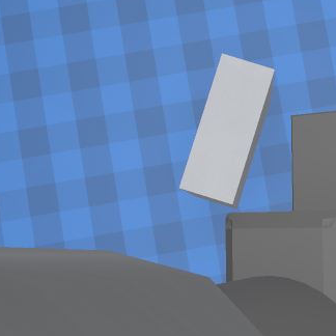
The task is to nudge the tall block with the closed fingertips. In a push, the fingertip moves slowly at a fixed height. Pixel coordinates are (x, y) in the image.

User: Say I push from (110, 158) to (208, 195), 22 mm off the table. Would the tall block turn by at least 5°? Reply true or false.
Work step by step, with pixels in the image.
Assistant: In the image, it goes mostly right.
The center of mass is at (230, 140).
The push's line passes below the center of mass.
Pushing right, below the center of mass, turns it counterclockwise.
Answer: true
